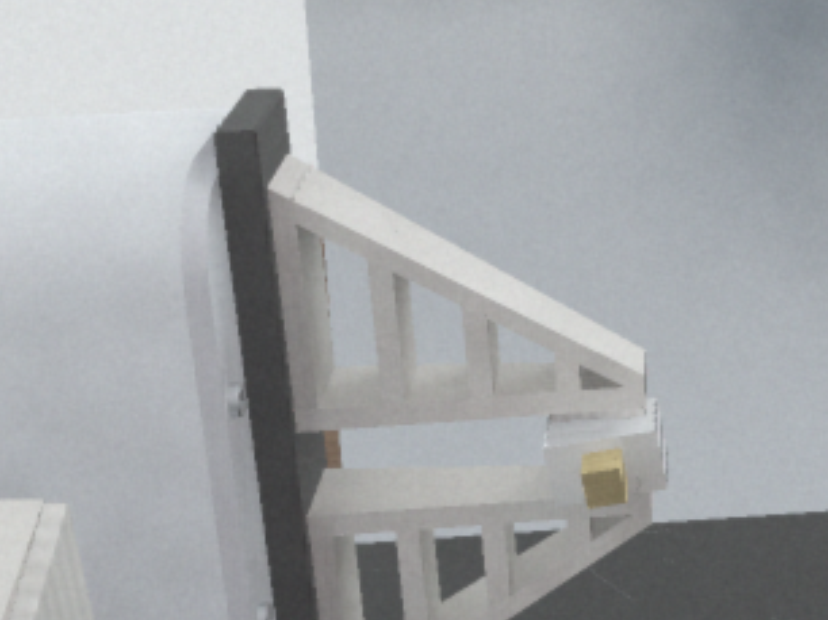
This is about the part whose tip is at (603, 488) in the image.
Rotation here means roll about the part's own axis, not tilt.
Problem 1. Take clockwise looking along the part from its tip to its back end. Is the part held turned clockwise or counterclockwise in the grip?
Counterclockwise

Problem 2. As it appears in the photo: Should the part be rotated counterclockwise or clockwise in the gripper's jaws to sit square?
Clockwise
